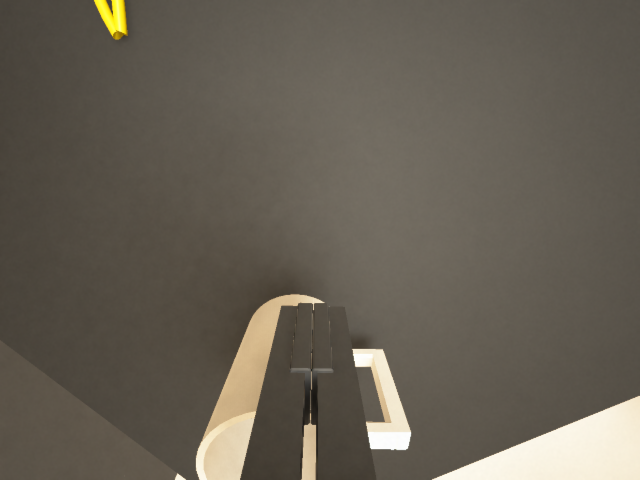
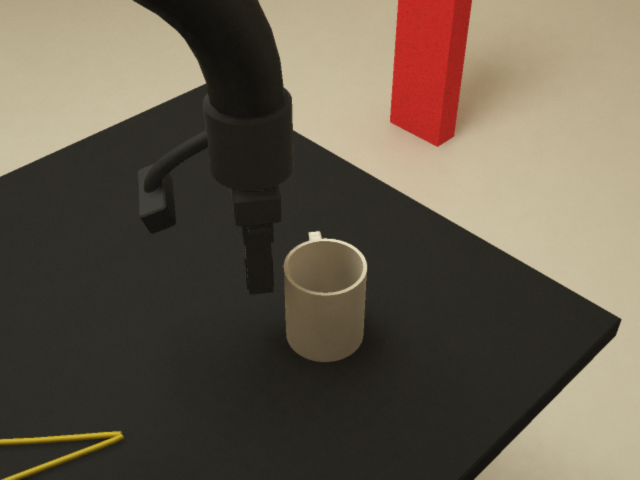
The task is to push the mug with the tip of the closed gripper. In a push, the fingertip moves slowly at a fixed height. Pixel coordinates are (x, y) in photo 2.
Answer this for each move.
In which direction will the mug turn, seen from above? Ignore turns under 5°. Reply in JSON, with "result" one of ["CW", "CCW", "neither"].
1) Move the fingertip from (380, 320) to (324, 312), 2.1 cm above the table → {"result": "neither"}
